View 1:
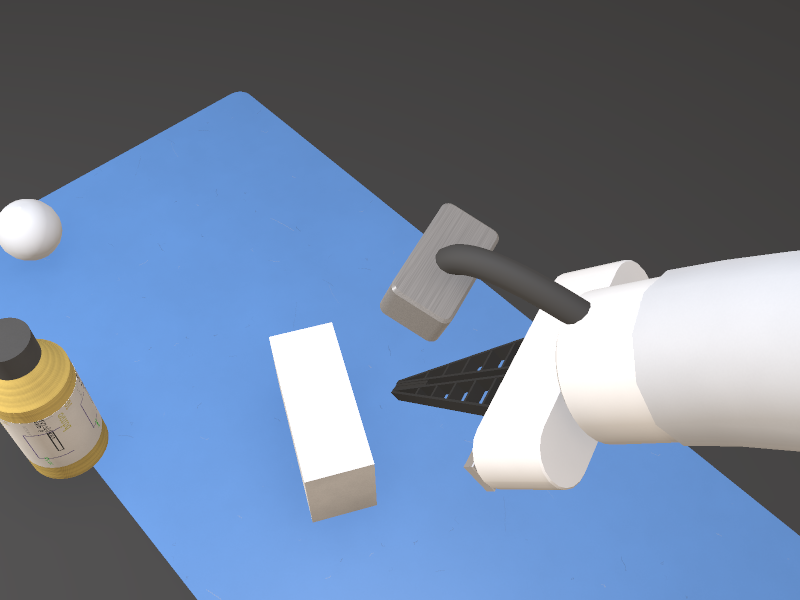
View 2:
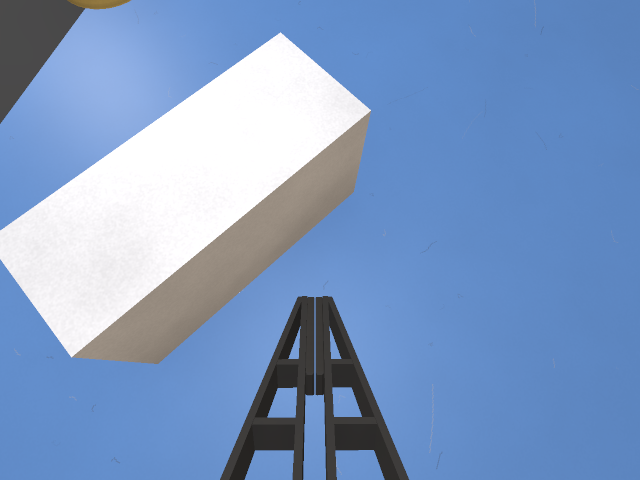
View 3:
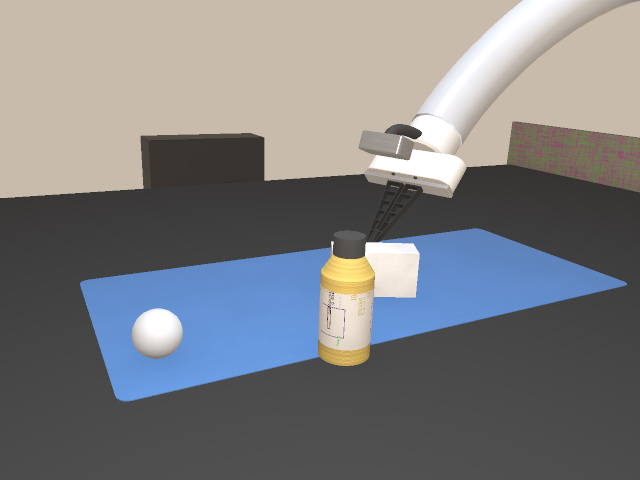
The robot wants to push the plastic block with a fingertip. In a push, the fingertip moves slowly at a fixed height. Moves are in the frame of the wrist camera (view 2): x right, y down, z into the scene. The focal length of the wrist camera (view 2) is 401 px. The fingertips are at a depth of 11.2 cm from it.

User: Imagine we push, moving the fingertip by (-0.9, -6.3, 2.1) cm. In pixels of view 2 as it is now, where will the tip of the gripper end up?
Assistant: (289, 105)

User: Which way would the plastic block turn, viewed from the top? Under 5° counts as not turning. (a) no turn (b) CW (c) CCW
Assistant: c

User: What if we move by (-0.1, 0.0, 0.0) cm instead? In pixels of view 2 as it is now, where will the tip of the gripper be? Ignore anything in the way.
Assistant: (309, 306)

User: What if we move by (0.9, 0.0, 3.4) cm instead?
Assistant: (340, 290)
